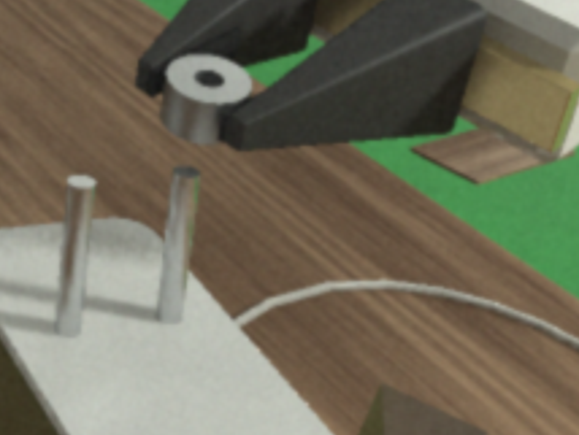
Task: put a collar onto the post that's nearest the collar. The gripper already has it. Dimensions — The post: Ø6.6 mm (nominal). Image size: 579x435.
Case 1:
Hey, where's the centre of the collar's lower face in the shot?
[201, 120]
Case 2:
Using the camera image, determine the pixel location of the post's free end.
[186, 171]
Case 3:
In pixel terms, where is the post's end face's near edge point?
[185, 177]
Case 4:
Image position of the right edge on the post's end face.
[200, 173]
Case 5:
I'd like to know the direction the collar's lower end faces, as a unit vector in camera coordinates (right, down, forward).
[-0.07, 0.84, 0.54]
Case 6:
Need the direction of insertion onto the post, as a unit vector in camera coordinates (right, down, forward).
[-0.06, 0.93, 0.36]
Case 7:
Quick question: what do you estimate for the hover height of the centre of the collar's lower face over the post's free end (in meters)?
0.012 m
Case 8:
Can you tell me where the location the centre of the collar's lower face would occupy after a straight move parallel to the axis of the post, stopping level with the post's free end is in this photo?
[195, 167]
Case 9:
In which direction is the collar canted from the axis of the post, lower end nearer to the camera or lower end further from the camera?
further
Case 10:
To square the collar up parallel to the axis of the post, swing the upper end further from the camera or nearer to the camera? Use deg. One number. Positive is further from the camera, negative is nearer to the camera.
11
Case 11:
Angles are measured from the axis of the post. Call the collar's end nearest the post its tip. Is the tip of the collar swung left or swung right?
It's swung left.
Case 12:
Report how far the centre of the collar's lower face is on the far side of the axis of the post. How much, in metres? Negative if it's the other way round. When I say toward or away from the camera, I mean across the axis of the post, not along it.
0.003
